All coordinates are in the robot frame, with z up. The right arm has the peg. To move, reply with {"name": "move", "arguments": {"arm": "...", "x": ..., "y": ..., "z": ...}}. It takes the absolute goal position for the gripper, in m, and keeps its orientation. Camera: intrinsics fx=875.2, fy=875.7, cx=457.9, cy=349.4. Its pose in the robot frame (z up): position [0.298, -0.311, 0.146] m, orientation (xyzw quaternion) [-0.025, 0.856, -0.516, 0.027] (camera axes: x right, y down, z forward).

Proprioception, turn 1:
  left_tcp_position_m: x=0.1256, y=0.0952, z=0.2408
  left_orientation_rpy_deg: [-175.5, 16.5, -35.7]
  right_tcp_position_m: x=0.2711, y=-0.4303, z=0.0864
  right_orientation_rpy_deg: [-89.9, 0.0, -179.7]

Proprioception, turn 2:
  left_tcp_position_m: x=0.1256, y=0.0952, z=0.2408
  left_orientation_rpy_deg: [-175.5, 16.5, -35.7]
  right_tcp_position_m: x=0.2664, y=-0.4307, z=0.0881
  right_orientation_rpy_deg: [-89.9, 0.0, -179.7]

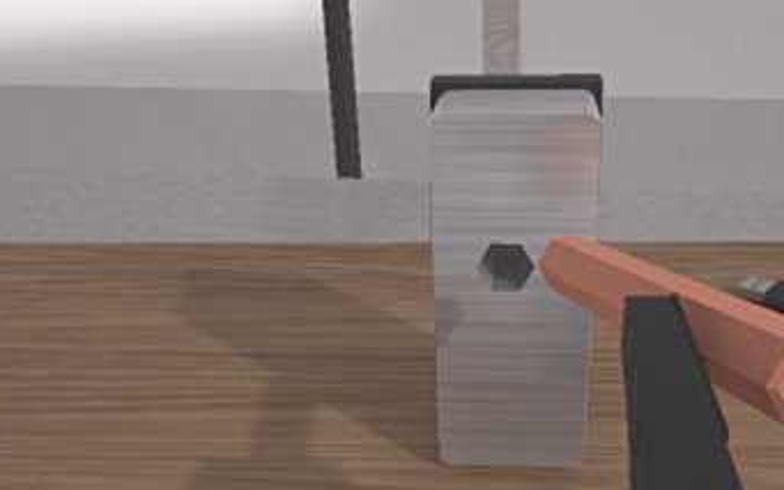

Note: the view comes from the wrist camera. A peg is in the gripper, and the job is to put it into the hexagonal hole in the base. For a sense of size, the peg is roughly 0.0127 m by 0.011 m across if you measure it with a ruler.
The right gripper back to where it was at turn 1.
{"name": "move", "arguments": {"arm": "right", "x": 0.2711, "y": -0.4303, "z": 0.0864}}
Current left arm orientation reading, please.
[-175.5, 16.5, -35.7]
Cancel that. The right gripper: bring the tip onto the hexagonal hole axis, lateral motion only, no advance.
{"name": "move", "arguments": {"arm": "right", "x": 0.2794, "y": -0.4307, "z": 0.0756}}
